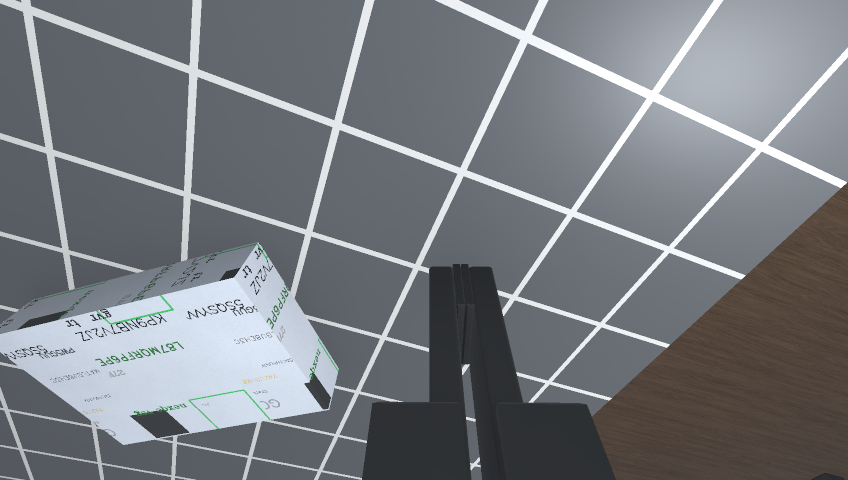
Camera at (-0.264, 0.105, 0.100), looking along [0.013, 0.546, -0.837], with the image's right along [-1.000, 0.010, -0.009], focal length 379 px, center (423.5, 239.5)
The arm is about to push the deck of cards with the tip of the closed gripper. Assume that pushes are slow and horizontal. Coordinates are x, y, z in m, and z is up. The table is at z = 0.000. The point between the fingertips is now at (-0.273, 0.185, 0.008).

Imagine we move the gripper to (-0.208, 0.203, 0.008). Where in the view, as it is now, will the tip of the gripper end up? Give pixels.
(267, 333)

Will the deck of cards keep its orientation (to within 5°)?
Yes
